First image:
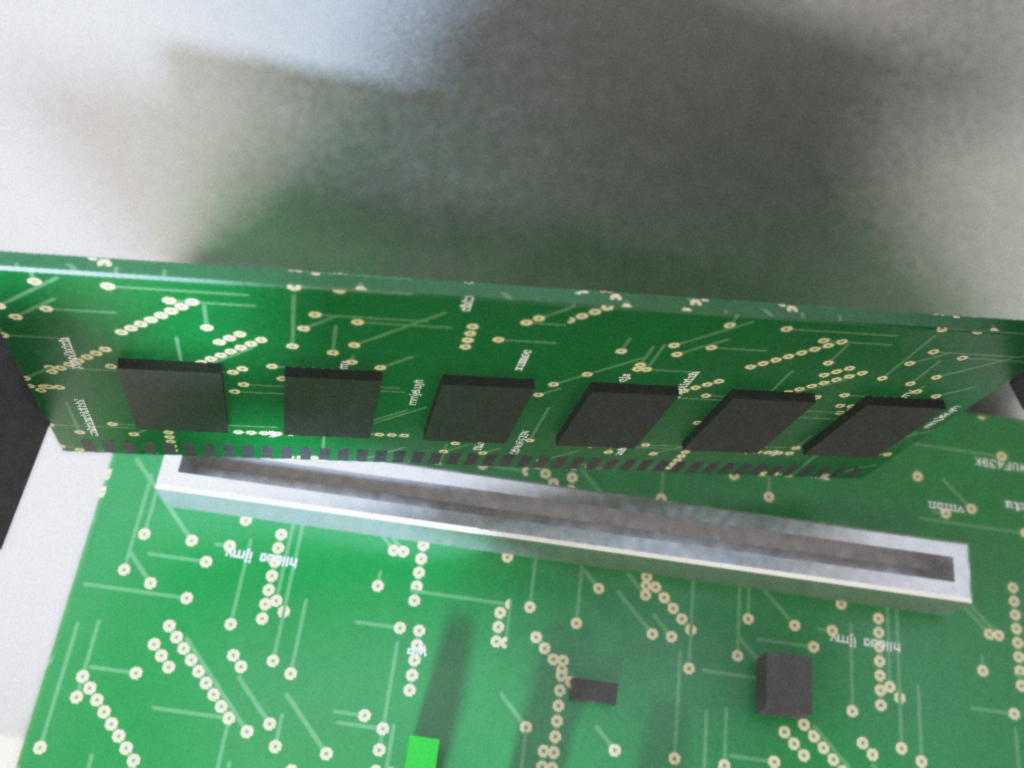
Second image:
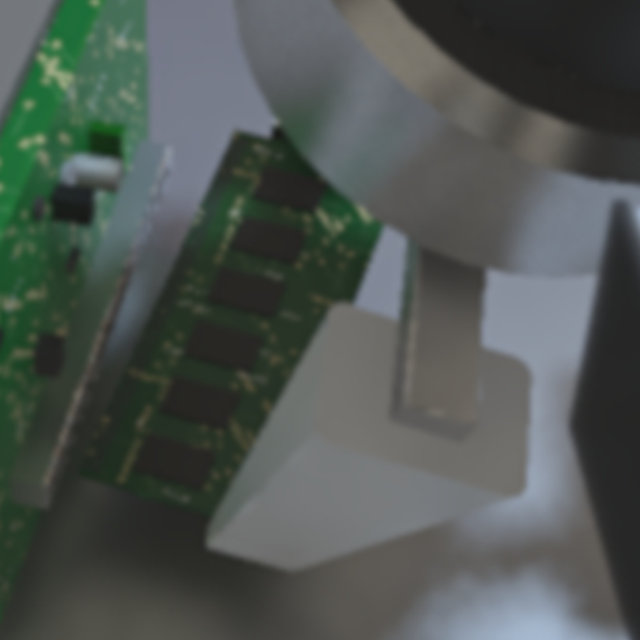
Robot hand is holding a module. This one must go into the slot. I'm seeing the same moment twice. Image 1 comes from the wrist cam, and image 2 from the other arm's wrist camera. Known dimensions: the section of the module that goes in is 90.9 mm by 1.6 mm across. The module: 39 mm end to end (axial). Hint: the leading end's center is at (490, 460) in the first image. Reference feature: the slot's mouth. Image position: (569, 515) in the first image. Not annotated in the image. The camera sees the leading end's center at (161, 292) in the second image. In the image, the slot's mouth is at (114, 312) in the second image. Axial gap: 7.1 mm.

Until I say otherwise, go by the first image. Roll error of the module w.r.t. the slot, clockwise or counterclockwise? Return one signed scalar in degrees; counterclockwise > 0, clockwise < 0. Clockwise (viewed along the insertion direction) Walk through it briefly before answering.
Across its leading end, its midline runs from (87, 445) to (841, 472)
Matched to the slot, that would run from (100, 386) to (846, 527)
So it's rolled about 9° counterclockwise
Final answer: 9
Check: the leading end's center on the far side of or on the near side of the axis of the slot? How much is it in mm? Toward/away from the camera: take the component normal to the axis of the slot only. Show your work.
The first image: leading end at (490, 460), slot at (569, 515)
The second image: leading end at (161, 292), slot at (114, 312)
Let g be the gap along the axis, d the offset away from the first image's camera, and s the offset to the right in the first image
s ≈ -10.4 mm
In the first image it looks 2.5 mm out along the axis: 0.34 g + 0.93 d + 0.11 s = 2.5
In the second image it looks 8.7 mm out along the axis: 0.98 g + 0.13 d - 0.15 s = 8.7
Solving: g = 7.1 mm, d = 1.3 mm
Final answer: 1.3 mm to the far side
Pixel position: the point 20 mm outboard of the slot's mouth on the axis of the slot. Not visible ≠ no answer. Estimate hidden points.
(593, 452)
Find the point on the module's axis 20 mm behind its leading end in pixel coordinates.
(527, 389)
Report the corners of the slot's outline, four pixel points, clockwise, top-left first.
(191, 448), (946, 555), (947, 581), (184, 473)
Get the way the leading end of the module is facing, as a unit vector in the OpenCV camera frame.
[-0.20, 0.40, 0.89]
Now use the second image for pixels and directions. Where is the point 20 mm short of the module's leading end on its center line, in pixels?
(252, 317)
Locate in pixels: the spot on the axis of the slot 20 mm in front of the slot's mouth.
(211, 329)
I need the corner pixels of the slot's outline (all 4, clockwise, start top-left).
(168, 160), (168, 171), (52, 490), (51, 480)
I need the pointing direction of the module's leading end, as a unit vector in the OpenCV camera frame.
[-0.93, -0.27, 0.24]
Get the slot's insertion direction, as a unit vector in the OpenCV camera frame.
[-0.97, -0.18, 0.16]
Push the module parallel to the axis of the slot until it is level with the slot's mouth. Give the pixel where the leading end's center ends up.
(127, 286)
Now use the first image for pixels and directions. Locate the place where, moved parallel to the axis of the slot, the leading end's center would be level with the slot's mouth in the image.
(487, 481)
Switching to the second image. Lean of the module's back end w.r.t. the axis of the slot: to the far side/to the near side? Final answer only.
Near side
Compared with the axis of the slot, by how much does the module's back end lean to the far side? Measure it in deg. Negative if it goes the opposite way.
-5
